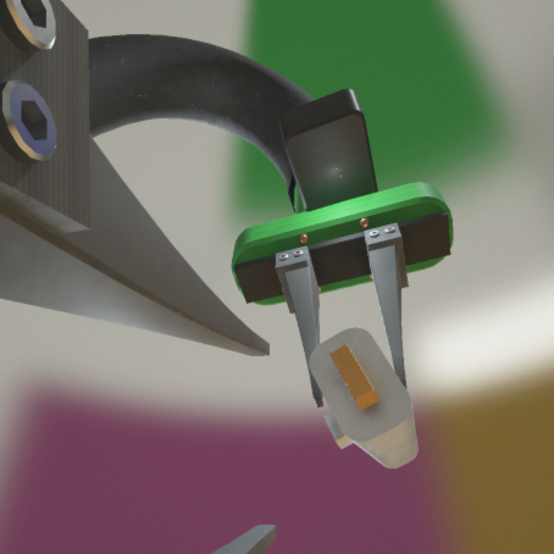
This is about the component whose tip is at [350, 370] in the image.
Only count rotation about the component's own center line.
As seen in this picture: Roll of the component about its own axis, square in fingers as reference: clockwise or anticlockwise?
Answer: anticlockwise
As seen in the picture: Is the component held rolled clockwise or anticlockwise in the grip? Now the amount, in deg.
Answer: 17° anticlockwise
